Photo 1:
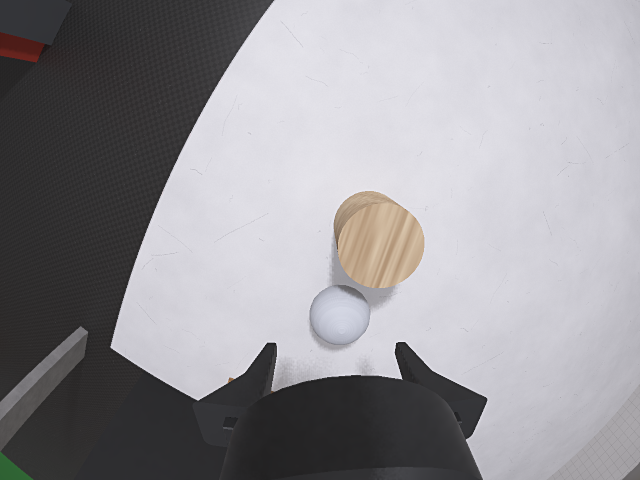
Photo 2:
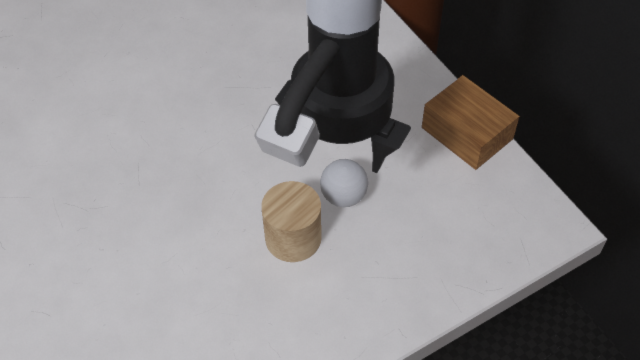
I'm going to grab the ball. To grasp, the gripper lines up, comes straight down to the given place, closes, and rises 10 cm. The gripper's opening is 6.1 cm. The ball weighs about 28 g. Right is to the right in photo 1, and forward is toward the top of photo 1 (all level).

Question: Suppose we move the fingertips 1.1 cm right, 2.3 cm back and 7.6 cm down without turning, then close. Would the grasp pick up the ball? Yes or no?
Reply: Yes

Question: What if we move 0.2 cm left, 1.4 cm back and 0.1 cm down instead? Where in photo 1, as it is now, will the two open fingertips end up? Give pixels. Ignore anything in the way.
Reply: (275, 367) and (388, 366)

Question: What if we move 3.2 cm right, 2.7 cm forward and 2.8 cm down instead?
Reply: (337, 278) and (441, 277)
